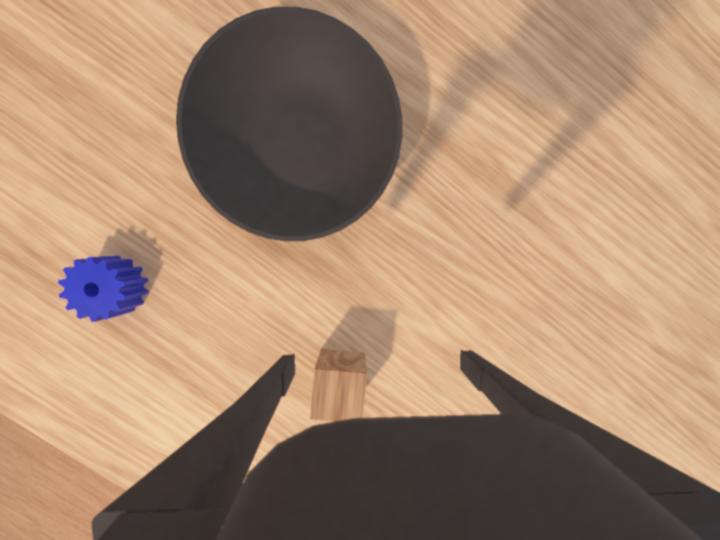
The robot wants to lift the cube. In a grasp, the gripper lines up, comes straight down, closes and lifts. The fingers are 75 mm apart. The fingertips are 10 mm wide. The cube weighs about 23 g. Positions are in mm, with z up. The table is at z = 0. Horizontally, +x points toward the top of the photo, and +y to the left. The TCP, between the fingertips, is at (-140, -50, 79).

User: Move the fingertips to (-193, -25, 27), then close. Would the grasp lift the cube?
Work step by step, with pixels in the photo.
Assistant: Open fingertips: (275, 405) and (388, 402)
Their height above the table: 27 mm
Way in: clear.
The fingers overlap it by 7 mm from their tips.
Width at the pads: 34 mm
Once gripped, the pads press on it about 5° from head-on.
Weight: about 23 g
Center of mass: (339, 383), 9 mm horizontally from the middle of where it's gripped
The pads can hold that.
Answer: Yes.

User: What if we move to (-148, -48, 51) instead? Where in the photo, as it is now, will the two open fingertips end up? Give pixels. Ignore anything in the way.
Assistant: (302, 354) and (435, 351)

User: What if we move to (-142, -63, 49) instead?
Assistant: (329, 342) and (460, 339)
